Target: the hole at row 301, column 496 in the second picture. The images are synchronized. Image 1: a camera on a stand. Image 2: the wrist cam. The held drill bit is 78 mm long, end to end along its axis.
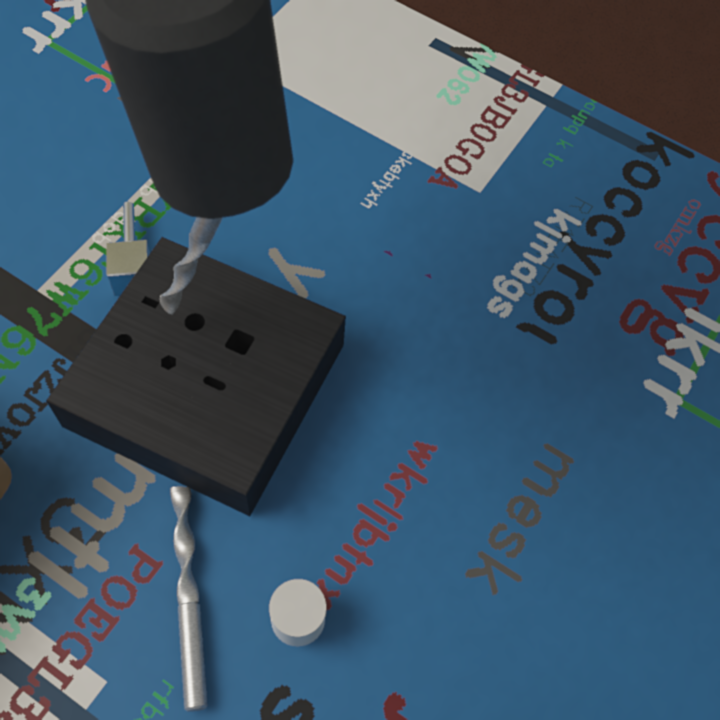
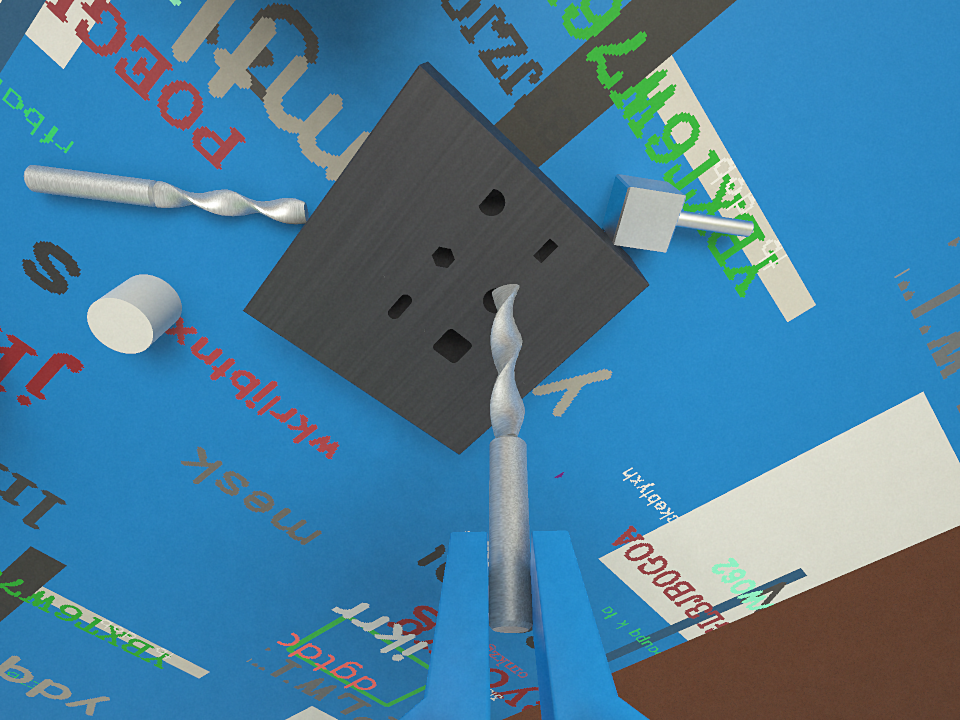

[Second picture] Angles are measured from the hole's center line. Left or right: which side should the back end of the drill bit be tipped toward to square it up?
Right
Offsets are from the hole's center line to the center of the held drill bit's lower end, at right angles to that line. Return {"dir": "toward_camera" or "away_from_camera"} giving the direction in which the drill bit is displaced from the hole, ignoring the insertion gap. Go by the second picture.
{"dir": "toward_camera"}
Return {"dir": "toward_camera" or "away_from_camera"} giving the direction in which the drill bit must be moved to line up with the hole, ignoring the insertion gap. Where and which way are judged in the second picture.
{"dir": "away_from_camera"}
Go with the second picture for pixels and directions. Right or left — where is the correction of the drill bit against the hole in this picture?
Left
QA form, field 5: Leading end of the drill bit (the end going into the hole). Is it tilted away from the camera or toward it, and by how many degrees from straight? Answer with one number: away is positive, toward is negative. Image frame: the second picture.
-23°
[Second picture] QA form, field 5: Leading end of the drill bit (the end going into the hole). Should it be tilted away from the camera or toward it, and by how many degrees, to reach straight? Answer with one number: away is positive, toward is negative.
23°
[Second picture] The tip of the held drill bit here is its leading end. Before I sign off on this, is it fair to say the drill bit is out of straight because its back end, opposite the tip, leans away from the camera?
Yes
